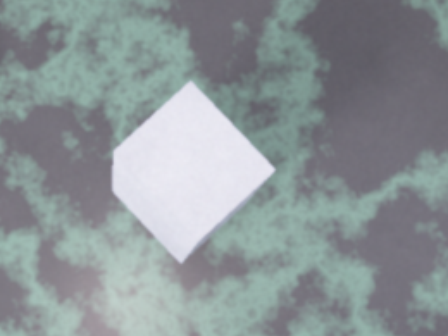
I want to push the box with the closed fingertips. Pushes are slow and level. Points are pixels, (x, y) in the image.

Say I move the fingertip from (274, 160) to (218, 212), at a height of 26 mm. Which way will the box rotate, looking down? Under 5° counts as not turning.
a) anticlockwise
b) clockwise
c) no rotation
b
